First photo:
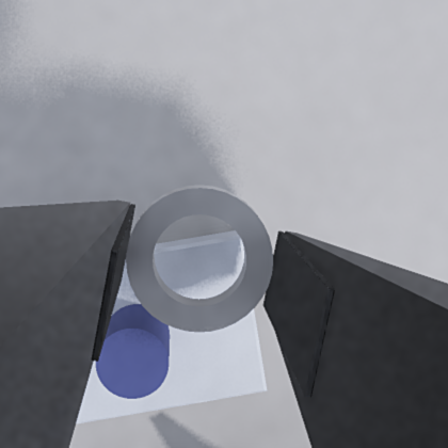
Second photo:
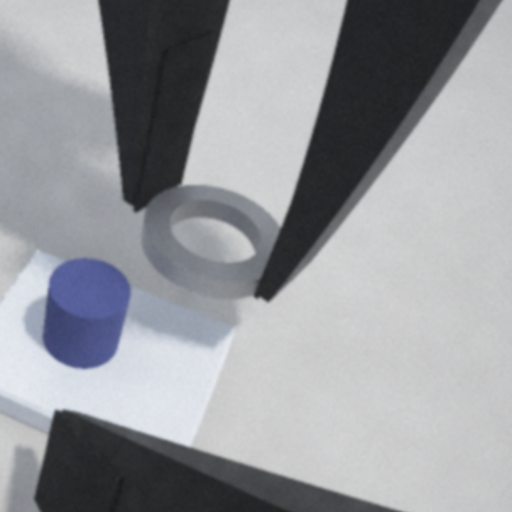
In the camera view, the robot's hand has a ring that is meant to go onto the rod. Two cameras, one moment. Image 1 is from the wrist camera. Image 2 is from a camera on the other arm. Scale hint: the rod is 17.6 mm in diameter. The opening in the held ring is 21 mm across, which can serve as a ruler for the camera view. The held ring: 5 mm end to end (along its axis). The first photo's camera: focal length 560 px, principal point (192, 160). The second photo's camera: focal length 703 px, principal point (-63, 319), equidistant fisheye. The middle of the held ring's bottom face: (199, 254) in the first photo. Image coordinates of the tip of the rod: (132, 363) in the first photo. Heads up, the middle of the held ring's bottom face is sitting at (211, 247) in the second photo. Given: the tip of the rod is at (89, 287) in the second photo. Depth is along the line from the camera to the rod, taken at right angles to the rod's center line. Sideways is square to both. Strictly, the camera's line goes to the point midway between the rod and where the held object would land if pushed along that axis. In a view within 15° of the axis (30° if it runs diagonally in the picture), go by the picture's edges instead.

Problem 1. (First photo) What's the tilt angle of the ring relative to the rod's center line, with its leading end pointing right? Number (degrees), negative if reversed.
1
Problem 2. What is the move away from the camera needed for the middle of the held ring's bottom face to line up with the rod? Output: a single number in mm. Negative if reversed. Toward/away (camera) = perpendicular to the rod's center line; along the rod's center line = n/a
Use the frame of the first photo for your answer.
28
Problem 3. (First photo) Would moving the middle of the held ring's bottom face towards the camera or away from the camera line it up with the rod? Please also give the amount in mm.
28 mm away
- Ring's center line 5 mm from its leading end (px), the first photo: (199, 260)
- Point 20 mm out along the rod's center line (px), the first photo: (124, 408)
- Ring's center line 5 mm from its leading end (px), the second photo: (215, 230)
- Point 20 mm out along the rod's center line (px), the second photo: (101, 213)
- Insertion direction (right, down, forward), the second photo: [0.04, 0.66, 0.75]
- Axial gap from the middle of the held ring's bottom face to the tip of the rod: 2 mm
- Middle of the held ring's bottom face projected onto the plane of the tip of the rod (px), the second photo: (209, 252)
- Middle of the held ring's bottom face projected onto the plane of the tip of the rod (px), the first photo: (198, 253)
